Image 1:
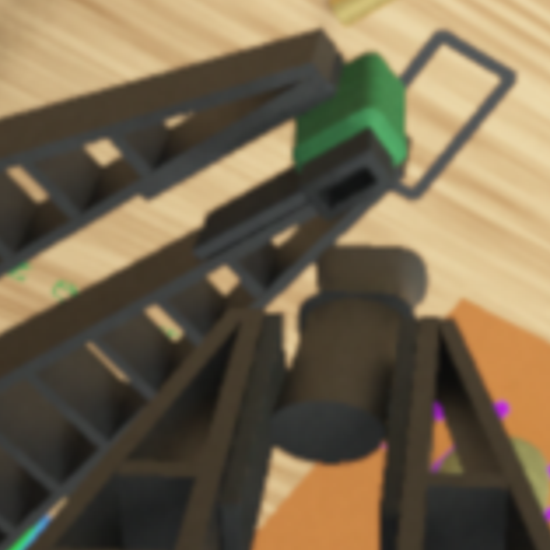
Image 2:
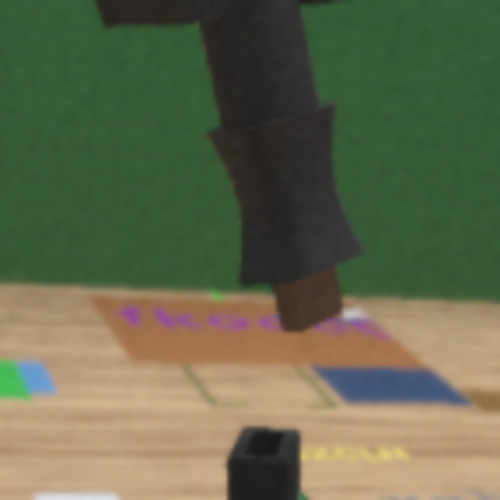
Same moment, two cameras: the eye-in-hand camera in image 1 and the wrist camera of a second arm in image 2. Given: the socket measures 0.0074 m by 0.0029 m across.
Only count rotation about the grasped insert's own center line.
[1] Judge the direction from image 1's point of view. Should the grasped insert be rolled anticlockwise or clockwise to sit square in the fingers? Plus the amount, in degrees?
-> clockwise, 1°

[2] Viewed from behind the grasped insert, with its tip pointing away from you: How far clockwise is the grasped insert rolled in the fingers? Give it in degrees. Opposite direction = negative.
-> -1

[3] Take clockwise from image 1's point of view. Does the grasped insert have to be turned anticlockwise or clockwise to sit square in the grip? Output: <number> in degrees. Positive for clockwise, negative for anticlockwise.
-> +1
